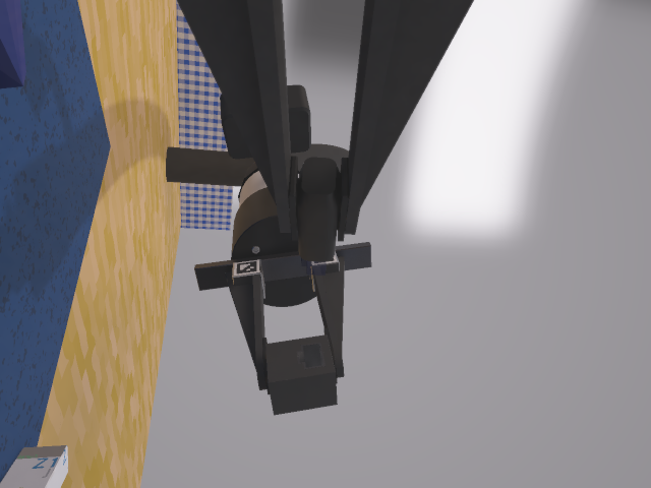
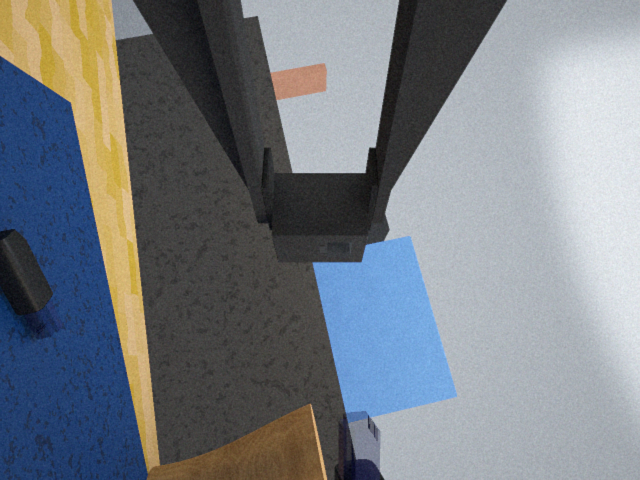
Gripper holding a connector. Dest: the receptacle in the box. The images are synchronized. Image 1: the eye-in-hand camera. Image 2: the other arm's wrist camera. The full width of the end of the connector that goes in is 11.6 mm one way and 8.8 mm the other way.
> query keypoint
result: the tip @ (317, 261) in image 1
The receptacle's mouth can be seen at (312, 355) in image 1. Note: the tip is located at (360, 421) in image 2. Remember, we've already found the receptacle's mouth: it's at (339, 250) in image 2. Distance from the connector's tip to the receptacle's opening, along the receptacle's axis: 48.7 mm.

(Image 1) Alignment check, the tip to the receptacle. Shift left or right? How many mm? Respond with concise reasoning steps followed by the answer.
Tip at (317, 261), receptacle at (312, 355)
Gap along the axis ≈ 48.7 mm
Pushed straight in, it lands at (324, 354)
Its miss has a component of 11.5 px right
Scale that way ≈ 2.35 px/mm
Offset = 11.5 / 2.35 = 4.9 mm
Answer: 4.9 mm left

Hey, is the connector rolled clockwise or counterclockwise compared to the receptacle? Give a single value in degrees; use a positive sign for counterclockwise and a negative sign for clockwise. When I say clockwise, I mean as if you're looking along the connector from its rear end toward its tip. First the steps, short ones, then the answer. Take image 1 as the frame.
Across its tip, its midline runs from (305, 260) to (329, 261)
Matched to the receptacle, that would run from (305, 262) to (328, 259)
So it's rolled about 12° clockwise
Answer: -12

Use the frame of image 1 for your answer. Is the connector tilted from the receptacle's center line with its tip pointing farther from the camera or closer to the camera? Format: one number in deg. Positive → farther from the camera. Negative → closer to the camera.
27
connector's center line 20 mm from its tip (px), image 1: (317, 232)
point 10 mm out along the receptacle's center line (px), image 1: (311, 338)
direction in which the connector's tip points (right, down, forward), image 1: [-0.03, 0.50, 0.87]
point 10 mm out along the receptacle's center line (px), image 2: (339, 281)
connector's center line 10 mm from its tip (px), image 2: (360, 457)
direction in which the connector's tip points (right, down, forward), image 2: [0.00, -1.00, -0.06]
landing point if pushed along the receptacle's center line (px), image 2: (355, 250)

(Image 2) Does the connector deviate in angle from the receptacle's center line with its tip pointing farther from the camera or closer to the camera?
closer
